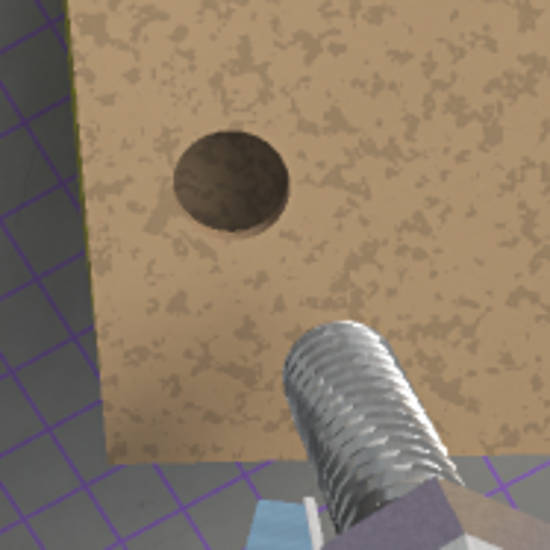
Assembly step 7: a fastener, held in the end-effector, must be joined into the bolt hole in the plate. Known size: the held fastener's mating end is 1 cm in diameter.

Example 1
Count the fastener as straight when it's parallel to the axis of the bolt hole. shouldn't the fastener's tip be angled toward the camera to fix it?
no
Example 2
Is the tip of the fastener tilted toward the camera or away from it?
toward
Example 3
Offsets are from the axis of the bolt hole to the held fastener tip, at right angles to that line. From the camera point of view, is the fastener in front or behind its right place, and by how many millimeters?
Behind, 9.7 mm
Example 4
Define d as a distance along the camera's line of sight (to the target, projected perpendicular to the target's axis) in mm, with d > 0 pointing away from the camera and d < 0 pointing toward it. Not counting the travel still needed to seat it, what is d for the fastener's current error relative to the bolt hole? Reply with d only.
9.7
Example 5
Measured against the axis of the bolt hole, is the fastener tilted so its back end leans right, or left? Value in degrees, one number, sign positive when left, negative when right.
-6
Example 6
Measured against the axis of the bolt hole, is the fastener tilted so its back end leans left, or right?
Right
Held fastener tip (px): x=337, y=371
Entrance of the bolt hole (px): x=231, y=185
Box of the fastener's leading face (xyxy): [281, 318, 394, 422]
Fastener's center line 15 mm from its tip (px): x=388, y=482
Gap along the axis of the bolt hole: 18.8 mm
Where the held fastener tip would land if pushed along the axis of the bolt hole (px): x=310, y=267
